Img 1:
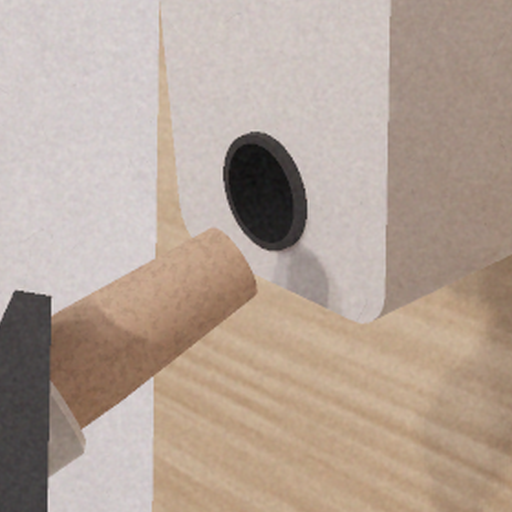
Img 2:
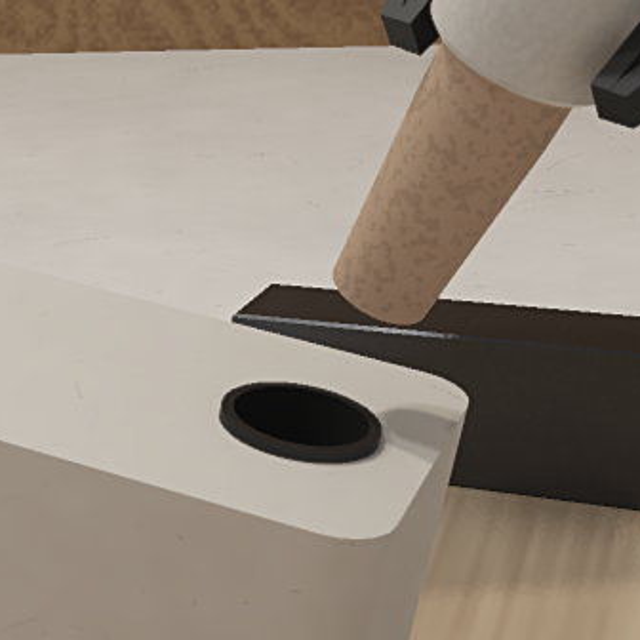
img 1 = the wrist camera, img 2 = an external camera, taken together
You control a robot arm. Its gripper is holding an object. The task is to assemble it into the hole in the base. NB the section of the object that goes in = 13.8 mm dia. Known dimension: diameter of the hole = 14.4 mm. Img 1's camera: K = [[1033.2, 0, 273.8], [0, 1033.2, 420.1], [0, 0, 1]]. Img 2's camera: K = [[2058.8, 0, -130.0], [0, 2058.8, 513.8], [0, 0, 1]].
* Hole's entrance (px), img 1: (260, 194)
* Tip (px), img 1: (232, 262)
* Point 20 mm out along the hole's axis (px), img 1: (144, 235)
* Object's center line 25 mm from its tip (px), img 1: (75, 366)
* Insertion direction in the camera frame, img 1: [0.76, -0.39, 0.53]
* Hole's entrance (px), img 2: (301, 415)
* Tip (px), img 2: (379, 291)
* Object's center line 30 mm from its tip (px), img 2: (521, 50)
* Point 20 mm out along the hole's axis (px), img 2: (338, 237)
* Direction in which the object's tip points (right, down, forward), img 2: [-0.29, 0.70, 0.65]
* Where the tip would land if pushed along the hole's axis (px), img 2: (355, 396)
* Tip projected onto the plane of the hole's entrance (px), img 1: (301, 235)
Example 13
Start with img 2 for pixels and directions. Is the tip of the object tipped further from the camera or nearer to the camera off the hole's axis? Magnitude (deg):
Further, 10 deg
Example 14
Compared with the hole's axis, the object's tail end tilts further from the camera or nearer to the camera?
Nearer
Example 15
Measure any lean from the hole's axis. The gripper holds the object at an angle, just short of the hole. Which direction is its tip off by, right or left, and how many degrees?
Left, 16 degrees
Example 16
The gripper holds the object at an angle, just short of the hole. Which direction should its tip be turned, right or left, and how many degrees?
Right, 16 degrees
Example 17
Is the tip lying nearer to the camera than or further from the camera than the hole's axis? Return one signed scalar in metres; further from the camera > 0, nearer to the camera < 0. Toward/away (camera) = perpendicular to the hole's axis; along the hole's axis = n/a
0.0078
